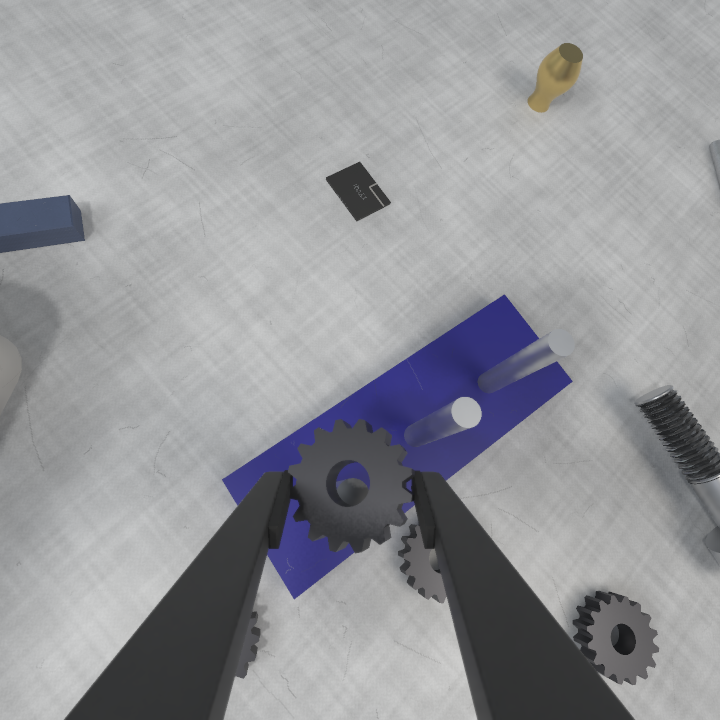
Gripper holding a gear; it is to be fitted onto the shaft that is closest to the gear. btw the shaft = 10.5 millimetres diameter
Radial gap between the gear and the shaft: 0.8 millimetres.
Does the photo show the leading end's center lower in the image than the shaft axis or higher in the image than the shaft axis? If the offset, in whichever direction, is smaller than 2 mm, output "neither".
Higher
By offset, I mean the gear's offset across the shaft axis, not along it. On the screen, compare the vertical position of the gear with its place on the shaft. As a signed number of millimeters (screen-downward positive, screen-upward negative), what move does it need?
+3 mm
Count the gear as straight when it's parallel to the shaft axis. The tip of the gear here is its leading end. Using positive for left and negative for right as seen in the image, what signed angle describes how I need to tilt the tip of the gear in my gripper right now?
21°
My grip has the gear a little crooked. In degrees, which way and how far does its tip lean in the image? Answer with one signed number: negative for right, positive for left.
-21°
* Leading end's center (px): [356, 483]
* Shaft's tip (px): [352, 496]
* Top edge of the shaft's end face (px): [352, 478]
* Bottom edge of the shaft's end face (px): [352, 514]
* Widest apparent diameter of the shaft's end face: 36 px
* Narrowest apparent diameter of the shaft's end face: 34 px
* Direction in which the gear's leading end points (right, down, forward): [0.21, 0.29, 0.93]
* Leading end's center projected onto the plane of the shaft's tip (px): [352, 484]
